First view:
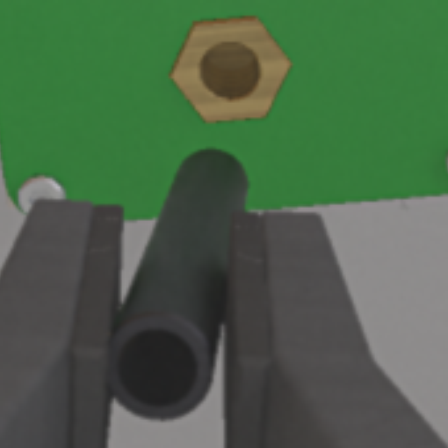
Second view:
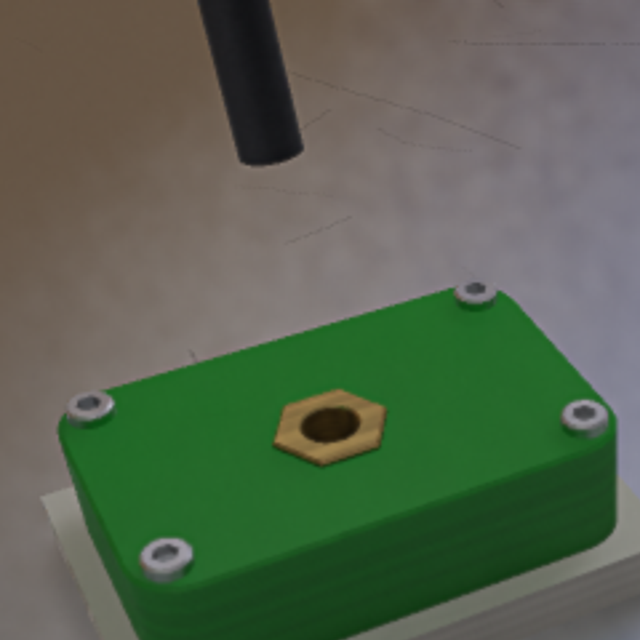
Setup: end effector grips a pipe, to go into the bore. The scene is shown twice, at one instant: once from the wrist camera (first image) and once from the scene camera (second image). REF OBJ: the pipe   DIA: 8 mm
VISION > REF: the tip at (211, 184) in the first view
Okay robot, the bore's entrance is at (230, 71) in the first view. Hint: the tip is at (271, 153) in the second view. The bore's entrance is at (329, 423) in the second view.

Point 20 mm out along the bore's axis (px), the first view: (228, 122)
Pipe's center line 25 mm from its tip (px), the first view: (190, 254)
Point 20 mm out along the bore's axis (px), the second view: (310, 302)
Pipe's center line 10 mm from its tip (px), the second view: (250, 71)
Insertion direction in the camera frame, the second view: [0.00, 0.71, 0.71]
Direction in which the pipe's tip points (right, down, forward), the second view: [0.11, 0.78, 0.62]
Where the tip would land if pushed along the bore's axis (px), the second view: (316, 423)
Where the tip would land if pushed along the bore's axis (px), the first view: (217, 66)
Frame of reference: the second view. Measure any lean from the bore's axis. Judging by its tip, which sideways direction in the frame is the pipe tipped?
Right
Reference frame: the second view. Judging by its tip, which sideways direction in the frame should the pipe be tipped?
Left
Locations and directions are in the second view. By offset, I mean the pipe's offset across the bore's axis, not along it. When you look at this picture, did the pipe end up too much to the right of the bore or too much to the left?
left
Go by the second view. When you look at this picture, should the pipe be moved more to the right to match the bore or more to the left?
right
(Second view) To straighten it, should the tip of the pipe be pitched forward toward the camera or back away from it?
The tip should be pitched back away from the camera.
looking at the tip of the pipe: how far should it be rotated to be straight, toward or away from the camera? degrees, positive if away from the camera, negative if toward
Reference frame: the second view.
+8°
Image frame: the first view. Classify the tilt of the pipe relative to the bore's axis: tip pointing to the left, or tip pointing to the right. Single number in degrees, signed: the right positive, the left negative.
+3
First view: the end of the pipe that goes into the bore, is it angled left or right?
right
